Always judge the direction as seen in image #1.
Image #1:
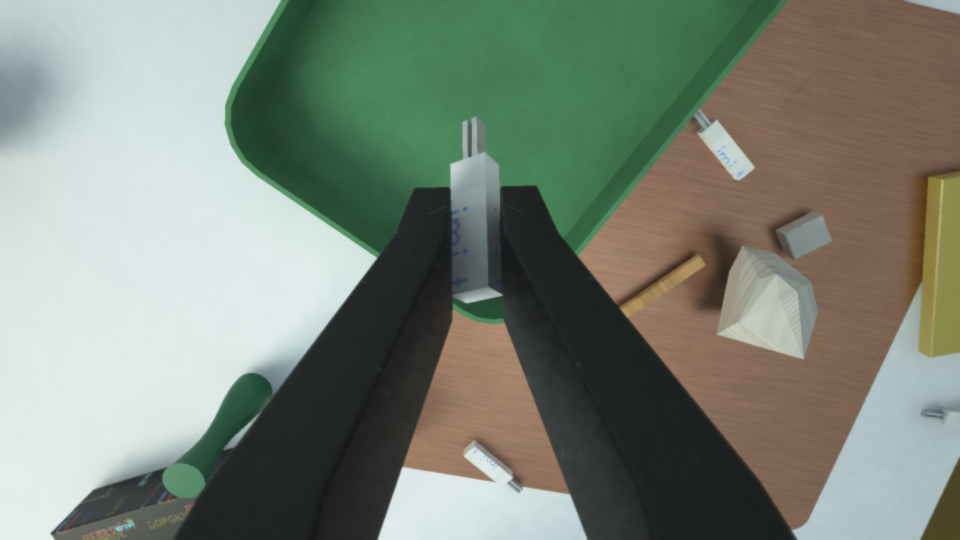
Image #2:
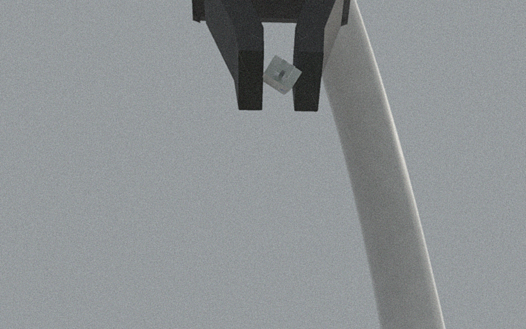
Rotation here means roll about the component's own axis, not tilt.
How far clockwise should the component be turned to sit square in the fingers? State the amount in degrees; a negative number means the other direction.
31.3

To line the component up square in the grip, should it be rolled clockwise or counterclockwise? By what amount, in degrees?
clockwise, 31.3°
